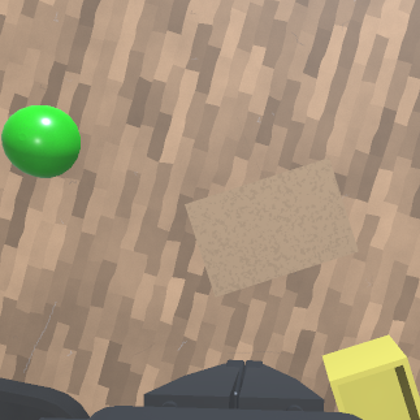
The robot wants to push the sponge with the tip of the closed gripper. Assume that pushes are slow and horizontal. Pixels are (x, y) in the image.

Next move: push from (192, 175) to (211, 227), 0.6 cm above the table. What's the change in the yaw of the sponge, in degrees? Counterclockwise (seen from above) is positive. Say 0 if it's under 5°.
25
